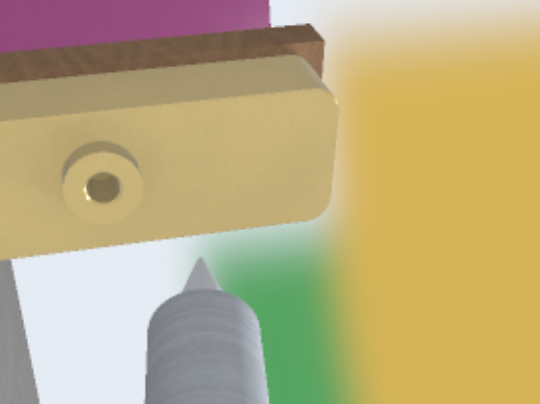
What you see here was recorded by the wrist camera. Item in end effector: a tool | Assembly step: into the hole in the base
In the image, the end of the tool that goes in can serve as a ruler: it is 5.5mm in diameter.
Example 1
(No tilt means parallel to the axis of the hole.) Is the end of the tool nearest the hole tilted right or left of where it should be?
right
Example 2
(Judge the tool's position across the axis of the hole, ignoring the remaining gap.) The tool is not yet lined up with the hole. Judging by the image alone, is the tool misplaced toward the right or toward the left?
Toward the right
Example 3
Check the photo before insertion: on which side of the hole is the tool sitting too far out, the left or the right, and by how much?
The right, 12.3 mm
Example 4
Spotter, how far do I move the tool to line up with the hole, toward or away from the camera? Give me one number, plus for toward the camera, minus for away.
-10.6 mm
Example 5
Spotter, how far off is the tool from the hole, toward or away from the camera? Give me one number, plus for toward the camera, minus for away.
+10.6 mm
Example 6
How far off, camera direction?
10.6 mm too close to the camera.
